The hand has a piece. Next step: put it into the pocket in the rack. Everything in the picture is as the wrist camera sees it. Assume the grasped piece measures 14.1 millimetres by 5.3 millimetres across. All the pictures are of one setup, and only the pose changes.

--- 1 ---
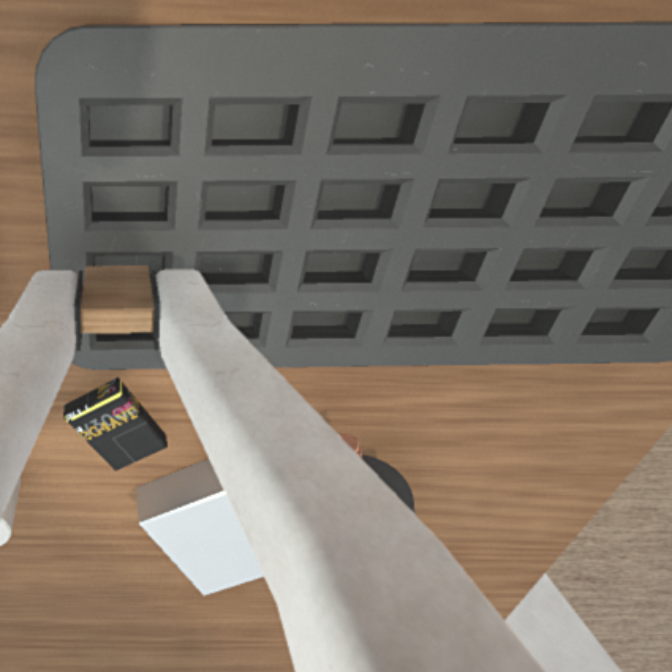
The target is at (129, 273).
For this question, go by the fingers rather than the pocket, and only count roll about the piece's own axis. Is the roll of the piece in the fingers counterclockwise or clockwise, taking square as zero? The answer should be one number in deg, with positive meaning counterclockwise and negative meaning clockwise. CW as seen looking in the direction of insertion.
0
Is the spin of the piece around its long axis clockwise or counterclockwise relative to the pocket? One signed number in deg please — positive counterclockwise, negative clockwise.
0

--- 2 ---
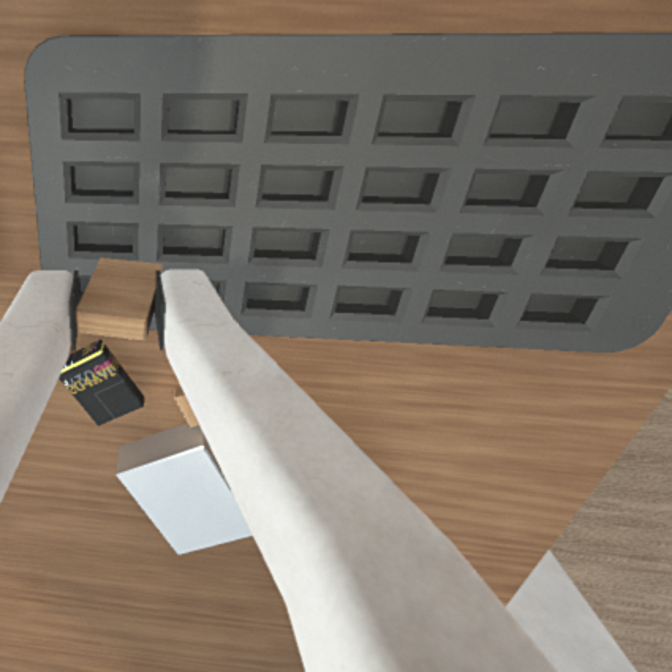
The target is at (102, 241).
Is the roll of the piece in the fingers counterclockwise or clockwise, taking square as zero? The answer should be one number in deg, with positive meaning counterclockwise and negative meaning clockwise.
2
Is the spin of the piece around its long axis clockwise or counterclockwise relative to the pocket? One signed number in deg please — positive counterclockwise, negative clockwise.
0

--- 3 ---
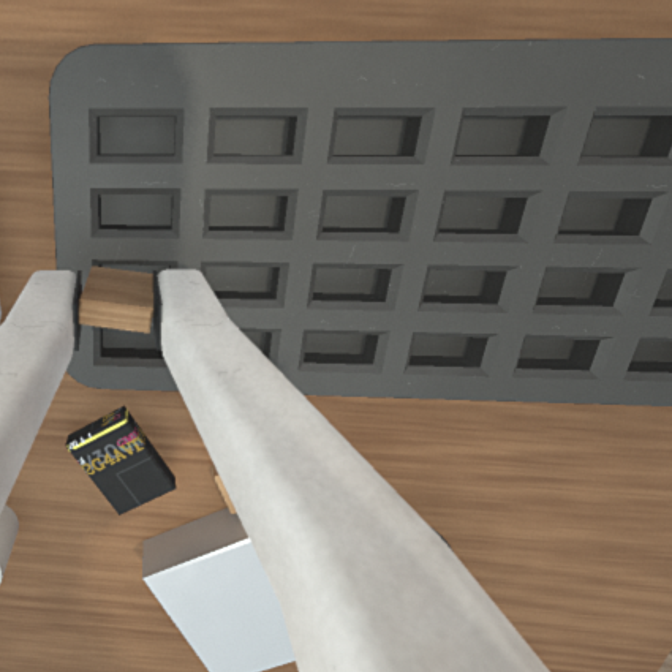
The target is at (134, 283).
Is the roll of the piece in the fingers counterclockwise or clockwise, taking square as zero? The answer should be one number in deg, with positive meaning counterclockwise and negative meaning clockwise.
-7
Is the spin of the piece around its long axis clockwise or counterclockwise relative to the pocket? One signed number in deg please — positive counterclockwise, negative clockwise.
-7
